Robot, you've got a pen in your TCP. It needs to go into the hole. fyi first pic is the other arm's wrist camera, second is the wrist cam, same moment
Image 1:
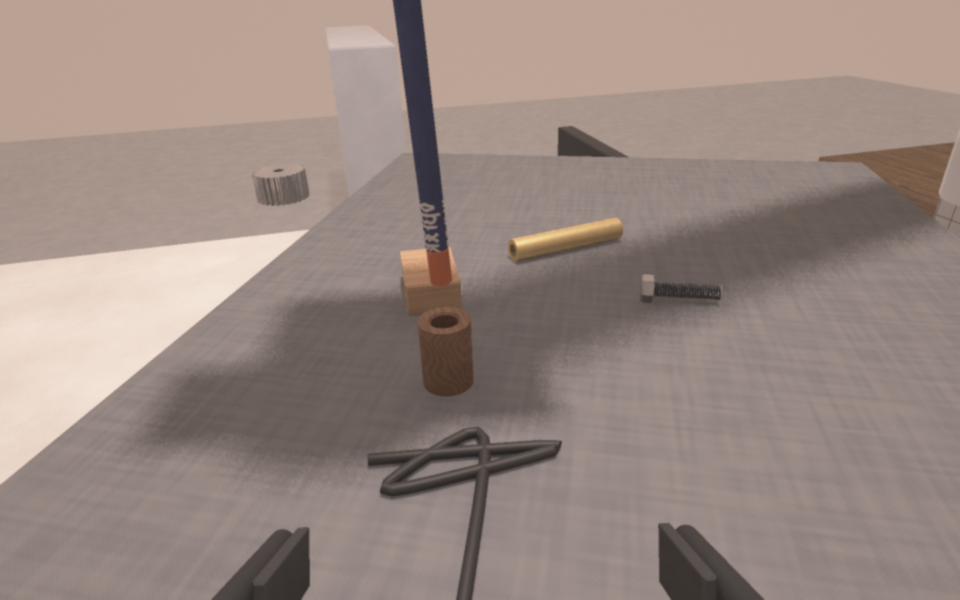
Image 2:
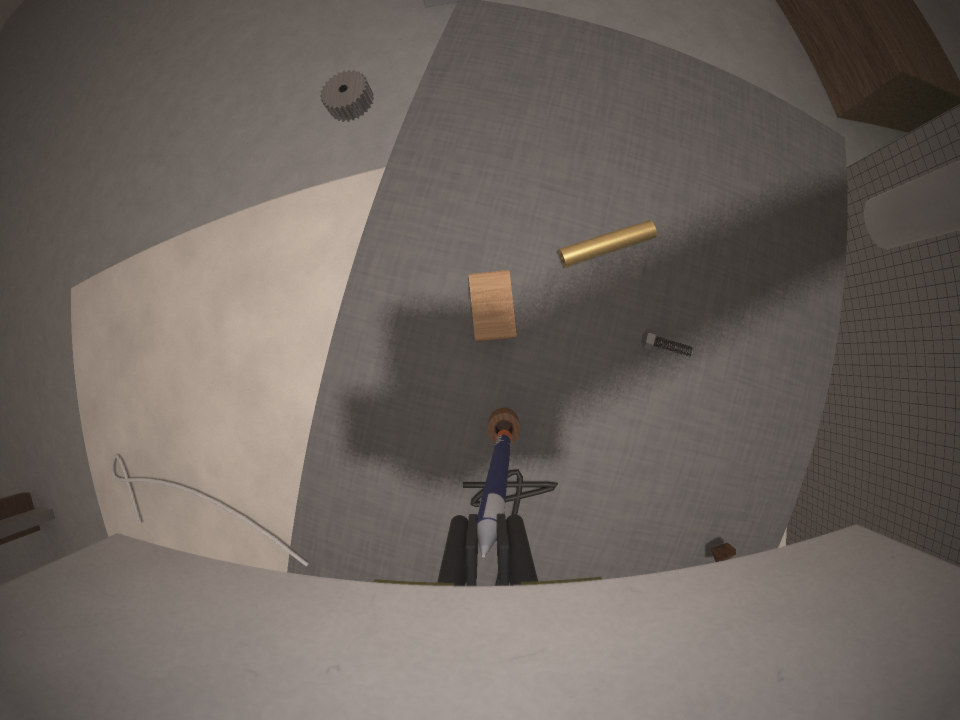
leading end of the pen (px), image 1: (441, 282)
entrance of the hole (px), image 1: (444, 320)
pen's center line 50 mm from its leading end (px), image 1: (425, 152)
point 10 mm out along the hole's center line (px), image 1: (442, 297)
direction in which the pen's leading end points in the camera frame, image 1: [0.07, 0.86, 0.50]
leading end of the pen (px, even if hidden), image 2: (504, 436)
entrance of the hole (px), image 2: (504, 429)
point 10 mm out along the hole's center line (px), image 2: (504, 432)
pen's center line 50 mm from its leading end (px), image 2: (500, 458)
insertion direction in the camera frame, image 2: [0.04, -0.01, 1.00]
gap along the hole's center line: 17.1 mm
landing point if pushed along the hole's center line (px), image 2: (504, 431)
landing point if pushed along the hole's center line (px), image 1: (444, 321)
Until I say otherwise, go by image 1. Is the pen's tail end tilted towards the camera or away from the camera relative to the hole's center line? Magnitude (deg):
towards, 2 degrees
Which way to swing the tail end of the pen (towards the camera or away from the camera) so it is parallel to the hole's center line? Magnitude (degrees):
away, 2 degrees
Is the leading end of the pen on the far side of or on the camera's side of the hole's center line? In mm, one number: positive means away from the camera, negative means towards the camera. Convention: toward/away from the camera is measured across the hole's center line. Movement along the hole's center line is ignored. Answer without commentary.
-1.1
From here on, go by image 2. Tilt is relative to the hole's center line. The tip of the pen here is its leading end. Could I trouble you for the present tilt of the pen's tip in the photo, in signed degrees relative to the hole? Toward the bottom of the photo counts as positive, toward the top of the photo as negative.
-2°
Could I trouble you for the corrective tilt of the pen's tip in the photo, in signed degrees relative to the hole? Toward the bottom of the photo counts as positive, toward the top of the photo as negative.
+2°
